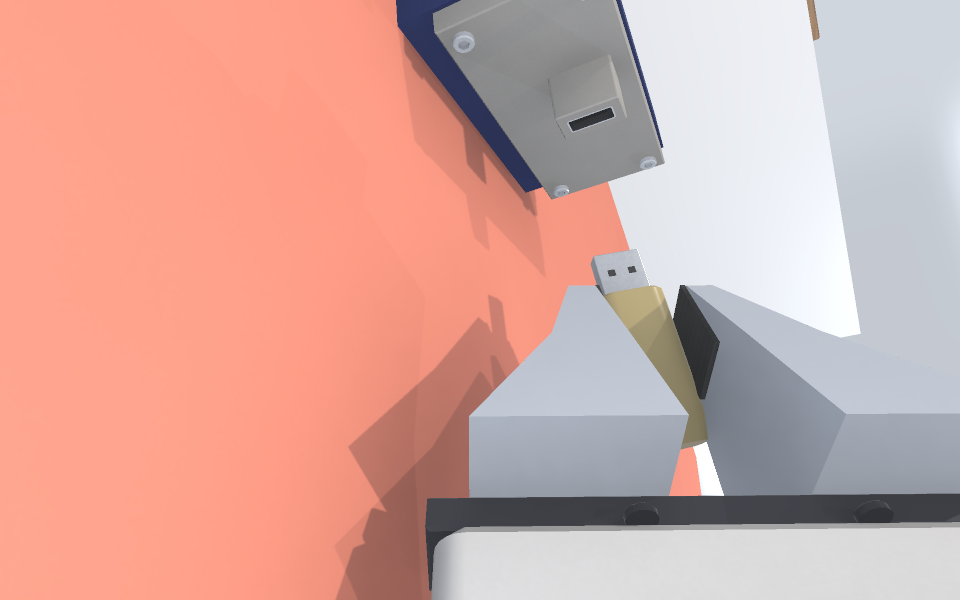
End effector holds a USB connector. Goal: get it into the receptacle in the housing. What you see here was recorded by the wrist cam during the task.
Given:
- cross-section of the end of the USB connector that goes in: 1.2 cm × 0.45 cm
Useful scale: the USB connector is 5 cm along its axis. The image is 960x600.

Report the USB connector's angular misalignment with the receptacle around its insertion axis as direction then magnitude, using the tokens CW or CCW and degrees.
CW 25.4
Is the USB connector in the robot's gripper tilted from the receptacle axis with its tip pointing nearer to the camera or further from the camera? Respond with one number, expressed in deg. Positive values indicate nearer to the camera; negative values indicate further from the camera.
-0.5
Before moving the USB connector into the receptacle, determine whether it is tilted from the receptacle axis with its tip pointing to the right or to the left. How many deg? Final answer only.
Left, 5.6°
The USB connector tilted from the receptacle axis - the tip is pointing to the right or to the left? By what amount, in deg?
Left, 5.6°
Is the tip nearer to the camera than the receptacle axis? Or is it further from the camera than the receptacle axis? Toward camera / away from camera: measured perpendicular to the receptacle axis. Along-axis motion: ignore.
Further
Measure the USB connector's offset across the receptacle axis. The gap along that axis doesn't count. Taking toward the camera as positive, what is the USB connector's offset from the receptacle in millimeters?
-4.0 mm
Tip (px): (613, 256)
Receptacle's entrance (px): (591, 119)
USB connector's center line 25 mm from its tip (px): (642, 344)
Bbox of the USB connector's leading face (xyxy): [590, 248, 638, 263]
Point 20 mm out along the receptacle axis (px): (603, 179)
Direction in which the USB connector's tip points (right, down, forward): [-0.19, -0.89, 0.41]
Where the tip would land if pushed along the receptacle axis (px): (588, 129)
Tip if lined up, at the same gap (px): (618, 248)
